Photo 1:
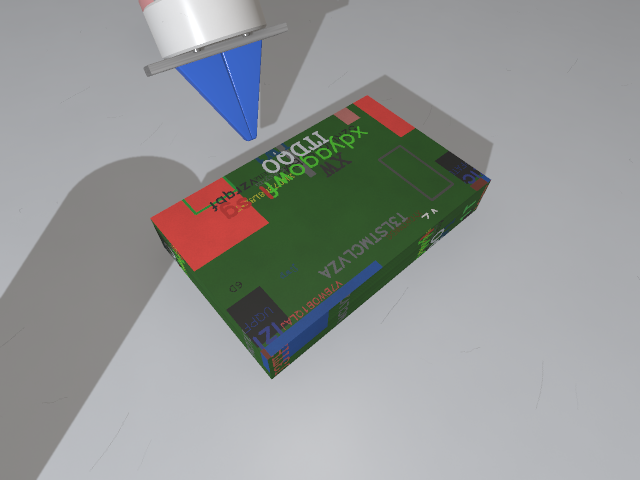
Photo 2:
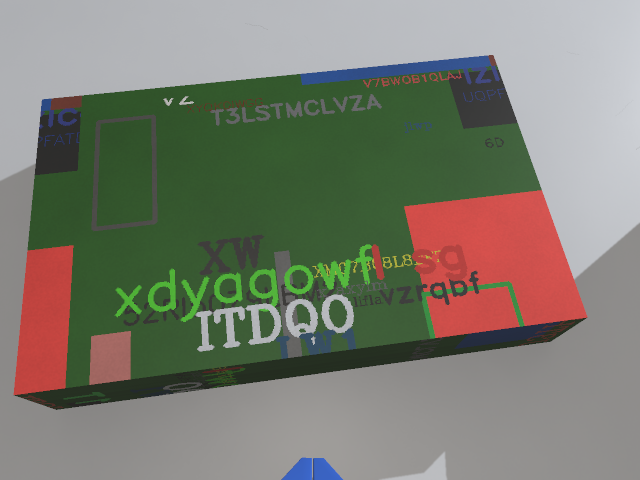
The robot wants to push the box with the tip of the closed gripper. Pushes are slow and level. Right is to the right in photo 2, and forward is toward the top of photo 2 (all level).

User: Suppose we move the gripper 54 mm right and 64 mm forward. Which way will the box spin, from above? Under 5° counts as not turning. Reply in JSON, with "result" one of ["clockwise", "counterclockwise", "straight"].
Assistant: {"result": "counterclockwise"}
